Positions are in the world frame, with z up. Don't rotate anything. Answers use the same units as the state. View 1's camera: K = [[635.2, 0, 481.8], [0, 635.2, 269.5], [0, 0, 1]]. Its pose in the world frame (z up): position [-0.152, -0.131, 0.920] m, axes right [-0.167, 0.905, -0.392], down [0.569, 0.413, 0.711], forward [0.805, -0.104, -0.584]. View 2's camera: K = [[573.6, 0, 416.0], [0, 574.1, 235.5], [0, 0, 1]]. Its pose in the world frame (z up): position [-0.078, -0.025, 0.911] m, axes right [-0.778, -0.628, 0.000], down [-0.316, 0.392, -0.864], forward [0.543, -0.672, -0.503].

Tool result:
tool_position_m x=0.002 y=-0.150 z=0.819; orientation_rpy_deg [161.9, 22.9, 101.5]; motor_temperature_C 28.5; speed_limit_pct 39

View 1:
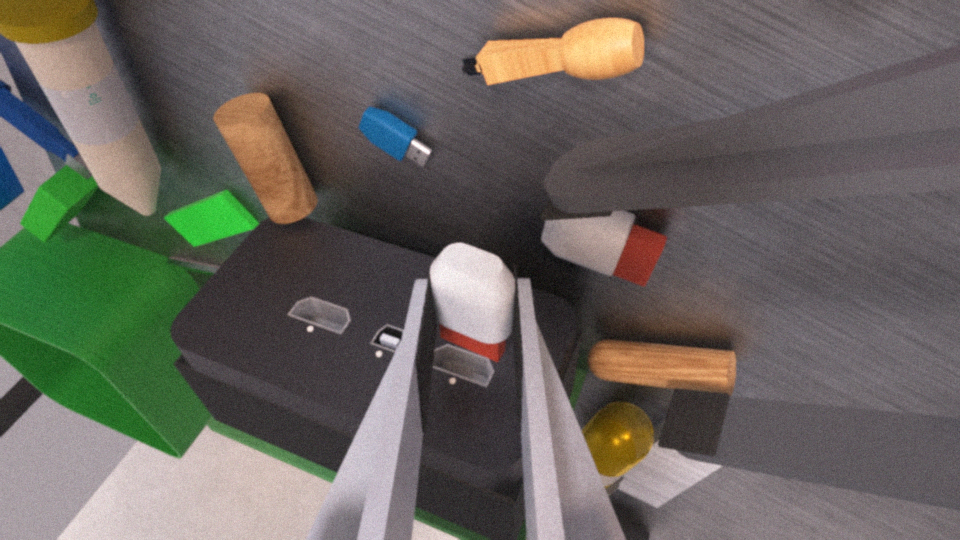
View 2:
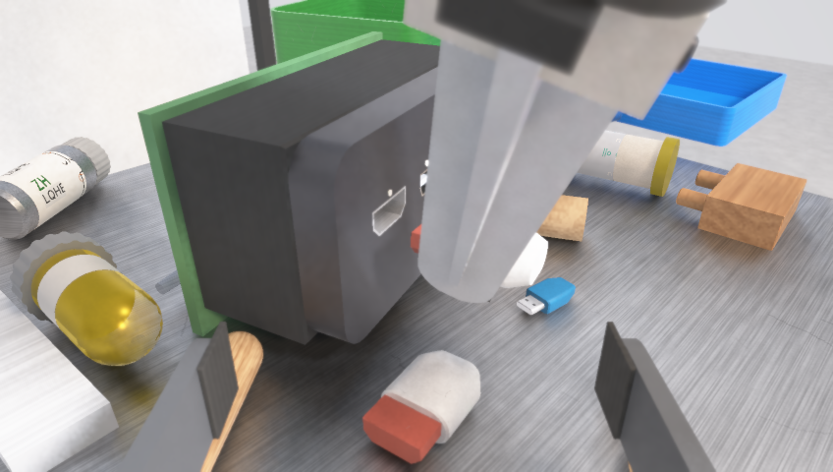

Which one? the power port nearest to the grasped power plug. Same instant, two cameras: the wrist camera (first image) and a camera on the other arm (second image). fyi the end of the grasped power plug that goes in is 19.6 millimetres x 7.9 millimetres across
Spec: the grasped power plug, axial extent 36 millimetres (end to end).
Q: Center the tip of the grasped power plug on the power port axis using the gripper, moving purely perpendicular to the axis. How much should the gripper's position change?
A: x=0.001 y=-0.005 z=0.001
